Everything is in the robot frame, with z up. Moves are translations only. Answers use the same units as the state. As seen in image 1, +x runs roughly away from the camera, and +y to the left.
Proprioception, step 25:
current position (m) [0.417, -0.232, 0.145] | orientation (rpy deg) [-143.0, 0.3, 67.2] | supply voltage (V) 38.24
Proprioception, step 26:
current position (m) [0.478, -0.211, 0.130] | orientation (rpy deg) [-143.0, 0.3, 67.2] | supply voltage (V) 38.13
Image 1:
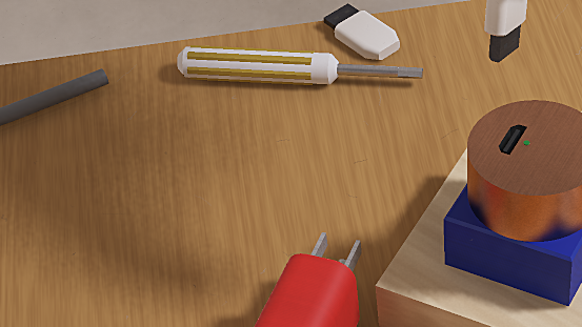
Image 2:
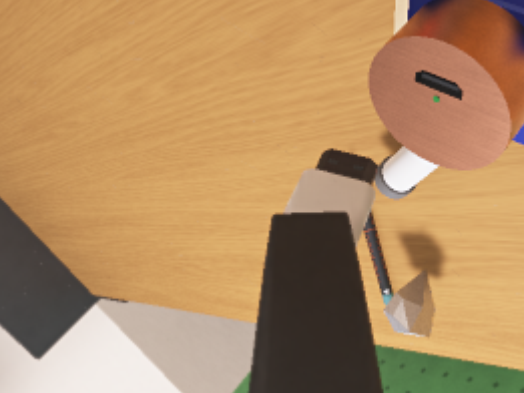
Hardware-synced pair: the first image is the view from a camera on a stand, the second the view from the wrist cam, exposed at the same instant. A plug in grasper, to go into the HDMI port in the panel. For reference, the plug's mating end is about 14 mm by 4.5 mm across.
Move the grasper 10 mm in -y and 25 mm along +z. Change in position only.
[0.000, -0.010, 0.025]

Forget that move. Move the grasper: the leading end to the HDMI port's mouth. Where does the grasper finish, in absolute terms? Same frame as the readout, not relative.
[0.481, -0.214, 0.092]

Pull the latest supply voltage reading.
38.13 V

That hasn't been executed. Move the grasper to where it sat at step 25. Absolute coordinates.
[0.417, -0.232, 0.145]
